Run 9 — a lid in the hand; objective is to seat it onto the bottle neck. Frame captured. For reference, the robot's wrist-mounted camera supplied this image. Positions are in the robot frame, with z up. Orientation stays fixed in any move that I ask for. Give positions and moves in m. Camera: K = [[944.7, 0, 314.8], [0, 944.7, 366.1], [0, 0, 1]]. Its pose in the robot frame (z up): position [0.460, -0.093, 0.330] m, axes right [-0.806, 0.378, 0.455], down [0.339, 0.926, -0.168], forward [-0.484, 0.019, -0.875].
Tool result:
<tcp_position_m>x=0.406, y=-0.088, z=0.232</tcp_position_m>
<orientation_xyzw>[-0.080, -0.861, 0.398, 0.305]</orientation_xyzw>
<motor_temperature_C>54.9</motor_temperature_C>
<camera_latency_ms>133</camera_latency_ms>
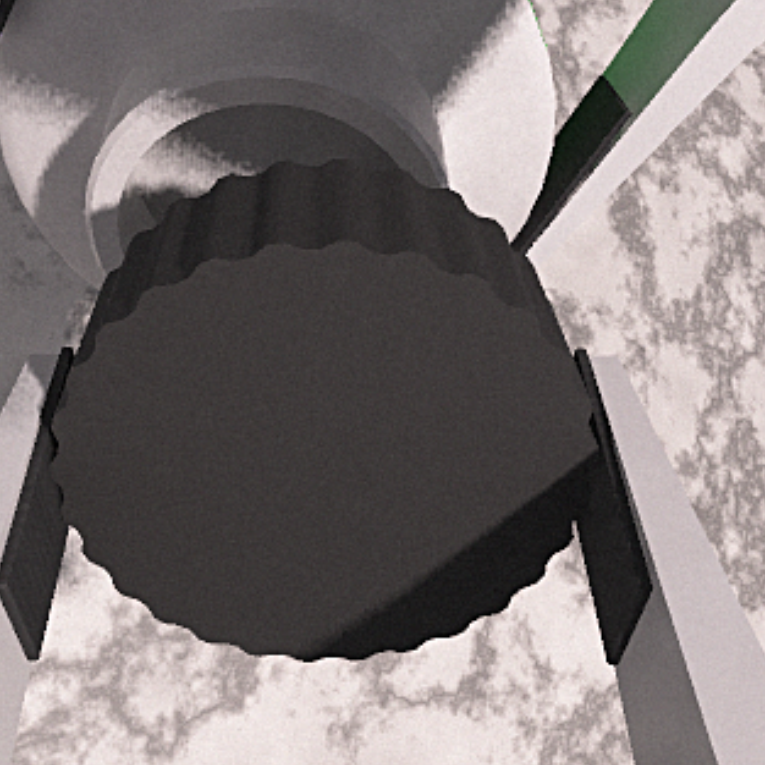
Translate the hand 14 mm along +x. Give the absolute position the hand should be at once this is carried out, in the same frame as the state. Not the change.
x=0.420, y=-0.088, z=0.232
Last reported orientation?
[-0.080, -0.861, 0.398, 0.305]
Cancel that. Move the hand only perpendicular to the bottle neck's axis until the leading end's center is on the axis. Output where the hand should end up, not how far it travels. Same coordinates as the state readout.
x=0.412, y=-0.093, z=0.231
